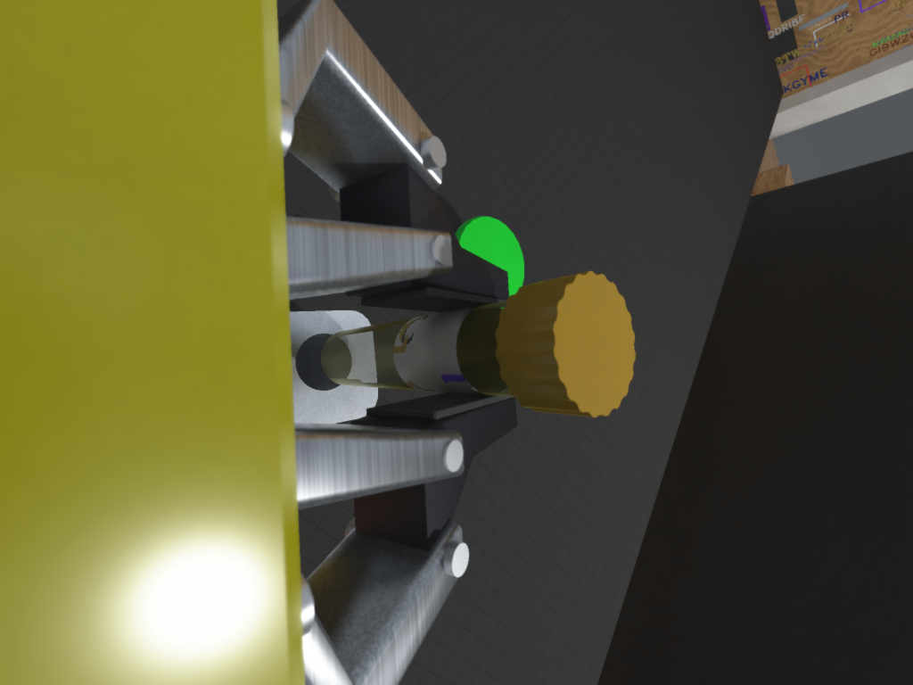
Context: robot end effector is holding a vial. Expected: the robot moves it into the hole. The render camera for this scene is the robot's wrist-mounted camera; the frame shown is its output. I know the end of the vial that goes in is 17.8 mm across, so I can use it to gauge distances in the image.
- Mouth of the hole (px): (325, 361)
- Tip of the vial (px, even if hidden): (346, 357)
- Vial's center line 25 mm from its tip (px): (384, 355)
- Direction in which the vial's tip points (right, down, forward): [-0.63, 0.06, 0.77]
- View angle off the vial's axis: 24°
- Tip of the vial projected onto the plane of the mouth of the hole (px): (338, 358)
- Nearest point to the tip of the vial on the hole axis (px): (332, 361)
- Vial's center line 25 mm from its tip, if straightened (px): (383, 355)

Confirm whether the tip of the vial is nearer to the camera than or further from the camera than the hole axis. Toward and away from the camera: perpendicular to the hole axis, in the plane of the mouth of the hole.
Further

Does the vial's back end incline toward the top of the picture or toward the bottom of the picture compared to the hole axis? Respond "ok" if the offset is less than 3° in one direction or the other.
ok

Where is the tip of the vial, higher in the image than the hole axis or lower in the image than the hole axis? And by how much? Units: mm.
1.0 mm higher

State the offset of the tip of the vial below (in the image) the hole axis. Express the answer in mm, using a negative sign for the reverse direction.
-1.0
